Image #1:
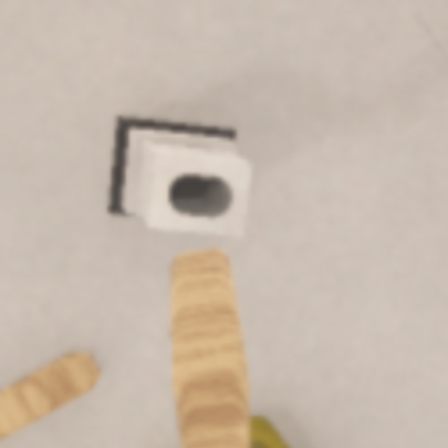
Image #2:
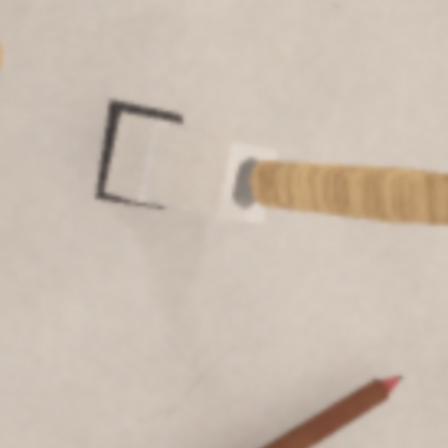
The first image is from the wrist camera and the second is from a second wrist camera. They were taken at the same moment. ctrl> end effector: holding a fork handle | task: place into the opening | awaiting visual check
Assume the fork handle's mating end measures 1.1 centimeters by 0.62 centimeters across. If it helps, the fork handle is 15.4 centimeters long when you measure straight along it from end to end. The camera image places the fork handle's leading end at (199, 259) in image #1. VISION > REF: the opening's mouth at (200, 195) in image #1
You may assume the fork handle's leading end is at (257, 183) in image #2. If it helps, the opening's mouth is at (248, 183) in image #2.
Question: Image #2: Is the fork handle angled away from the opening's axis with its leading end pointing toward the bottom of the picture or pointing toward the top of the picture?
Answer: down

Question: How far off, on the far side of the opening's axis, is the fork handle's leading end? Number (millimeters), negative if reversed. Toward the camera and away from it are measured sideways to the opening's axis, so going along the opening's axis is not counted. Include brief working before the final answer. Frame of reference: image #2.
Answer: Leading end at (257, 183), opening at (248, 183)
Gap along the axis ≈ 17.9 mm
Pushed straight in, it lands at (216, 173)
Its miss has a component of 33.4 px nearer to the camera
Scale that way ≈ 3.27 px/mm
Offset = 33.4 / 3.27 = 10.2 mm
Final answer: -10.2

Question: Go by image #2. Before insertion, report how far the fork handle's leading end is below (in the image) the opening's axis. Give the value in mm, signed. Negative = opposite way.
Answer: -0.6

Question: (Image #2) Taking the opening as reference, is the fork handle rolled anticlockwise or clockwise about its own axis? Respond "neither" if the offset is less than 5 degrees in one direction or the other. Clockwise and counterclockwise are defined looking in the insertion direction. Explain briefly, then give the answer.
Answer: Across its leading end, its midline runs from (256, 169) to (258, 196)
Matched to the opening, that would run from (260, 169) to (255, 196)
So it's rolled about 15° anticlockwise
Final answer: anticlockwise

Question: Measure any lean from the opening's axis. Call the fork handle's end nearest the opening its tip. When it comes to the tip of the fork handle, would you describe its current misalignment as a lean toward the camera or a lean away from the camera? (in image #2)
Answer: Away

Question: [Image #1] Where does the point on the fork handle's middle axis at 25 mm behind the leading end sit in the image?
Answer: (203, 302)

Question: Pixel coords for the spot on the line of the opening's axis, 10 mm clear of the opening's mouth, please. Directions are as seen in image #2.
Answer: (271, 188)

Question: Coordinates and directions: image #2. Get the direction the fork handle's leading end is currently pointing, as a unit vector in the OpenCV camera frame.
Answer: [-0.56, 0.00, 0.83]

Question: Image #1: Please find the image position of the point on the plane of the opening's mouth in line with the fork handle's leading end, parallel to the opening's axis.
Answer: (189, 246)

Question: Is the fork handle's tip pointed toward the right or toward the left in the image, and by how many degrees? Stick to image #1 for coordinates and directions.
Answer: Toward the right, 5°

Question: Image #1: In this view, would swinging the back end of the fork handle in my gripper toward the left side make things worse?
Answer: Yes
